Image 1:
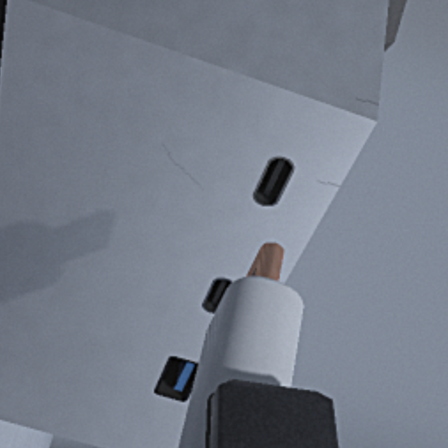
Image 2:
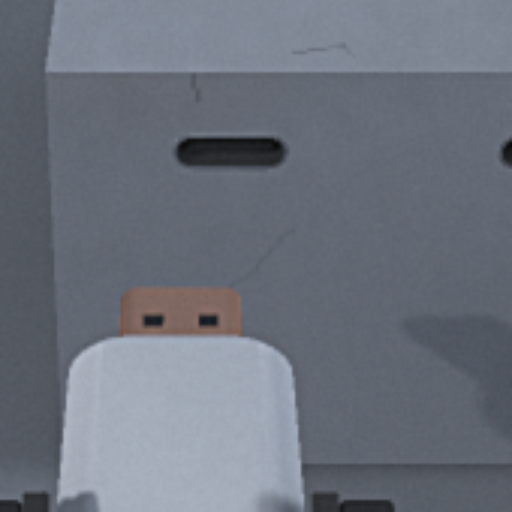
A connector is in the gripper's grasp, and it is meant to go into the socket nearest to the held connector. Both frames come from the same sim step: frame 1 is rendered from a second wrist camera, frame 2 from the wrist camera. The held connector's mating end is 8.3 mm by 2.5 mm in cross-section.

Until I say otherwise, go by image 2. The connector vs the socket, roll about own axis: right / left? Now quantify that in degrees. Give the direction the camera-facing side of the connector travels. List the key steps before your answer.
Across its tip, its midline runs from (121, 298) to (240, 298)
Matched to the socket, that would run from (121, 298) to (240, 298)
So it's rolled about 0°
=> 0°
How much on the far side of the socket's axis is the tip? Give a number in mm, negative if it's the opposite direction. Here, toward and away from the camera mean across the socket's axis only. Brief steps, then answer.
Image 2: tip at (180, 298), socket at (230, 151)
Image 1: tip at (264, 264), socket at (273, 182)
Let g be the gap along the axis, d the offset away from image 2's camera, and s the offset to the right in image 2
s ≈ -3.9 mm
In image 2 it looks 9.7 mm out along the axis: 0.62 g + 0.78 d + 0.02 s = 9.7
In image 1 it looks 8.8 mm out along the axis: 0.72 g - 0.11 d + 0.69 s = 8.8
Solving: g = 15.9 mm, d = -0.1 mm
=> -0.1
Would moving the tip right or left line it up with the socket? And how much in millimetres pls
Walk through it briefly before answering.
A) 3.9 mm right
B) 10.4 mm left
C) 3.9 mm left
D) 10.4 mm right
Tip at (180, 298), socket at (230, 151)
Gap along the axis ≈ 16.0 mm
Pushed straight in, it lands at (180, 151)
Its miss has a component of 49.4 px left
Scale that way ≈ 12.71 px/mm
Offset = 49.4 / 12.71 = 3.9 mm
=> A
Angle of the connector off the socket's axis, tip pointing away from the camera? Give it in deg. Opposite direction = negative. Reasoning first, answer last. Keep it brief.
Tip at (180, 298)
10 mm back along its center line: (180, 415)
If it were straight, that would be at (180, 414)
The difference has a component of 1.0 px away from the camera
At about 11.67 px/mm, that's 1.0 / 11.67 = 0.1 mm
Its tail end leans asin(0.1 / 10) = 1° that way, so its tip points toward the camera
=> -1
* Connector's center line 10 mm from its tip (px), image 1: (249, 340)
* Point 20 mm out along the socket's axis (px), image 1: (247, 313)
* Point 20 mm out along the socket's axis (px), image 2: (239, 343)
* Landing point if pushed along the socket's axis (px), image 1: (284, 161)
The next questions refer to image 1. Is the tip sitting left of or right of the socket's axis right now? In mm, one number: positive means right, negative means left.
0.8
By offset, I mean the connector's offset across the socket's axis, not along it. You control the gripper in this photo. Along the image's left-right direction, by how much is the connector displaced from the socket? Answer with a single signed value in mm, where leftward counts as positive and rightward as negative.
-0.8 mm
